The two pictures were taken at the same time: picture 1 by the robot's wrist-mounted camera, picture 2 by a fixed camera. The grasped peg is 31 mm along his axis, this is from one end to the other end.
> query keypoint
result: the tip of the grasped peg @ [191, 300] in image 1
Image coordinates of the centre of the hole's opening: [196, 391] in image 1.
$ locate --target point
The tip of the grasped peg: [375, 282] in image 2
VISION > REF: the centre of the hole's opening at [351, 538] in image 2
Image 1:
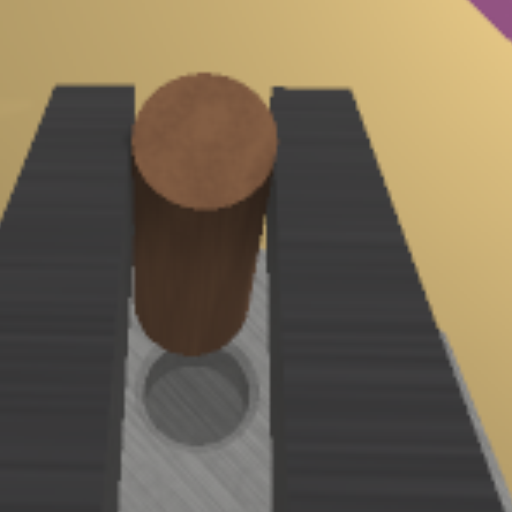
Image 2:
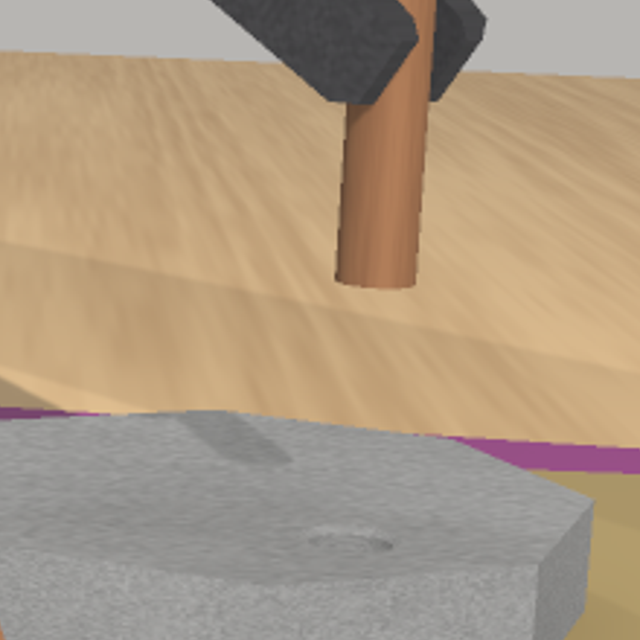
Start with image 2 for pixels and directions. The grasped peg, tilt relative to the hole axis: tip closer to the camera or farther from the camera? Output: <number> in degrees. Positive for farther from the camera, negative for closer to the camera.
0
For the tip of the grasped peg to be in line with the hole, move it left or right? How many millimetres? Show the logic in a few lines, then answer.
Tip at [375, 282], hole at [351, 538]
Gap along the axis ≈ 26.0 mm
Pushed straight in, it lands at [357, 536]
Its miss has a component of 6.2 px right
Scale that way ≈ 10.0 px/mm
Offset = 6.2 / 10.0 = 0.6 mm
So: left, 0.6 mm
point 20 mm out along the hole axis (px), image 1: [204, 324]
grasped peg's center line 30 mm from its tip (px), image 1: [204, 145]
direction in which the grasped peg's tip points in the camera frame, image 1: [0.01, 0.30, 0.96]
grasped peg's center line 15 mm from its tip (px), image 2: [385, 130]
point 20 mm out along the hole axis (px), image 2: [364, 342]
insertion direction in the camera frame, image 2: [-0.05, 0.98, 0.21]
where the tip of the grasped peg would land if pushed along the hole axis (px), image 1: [183, 391]
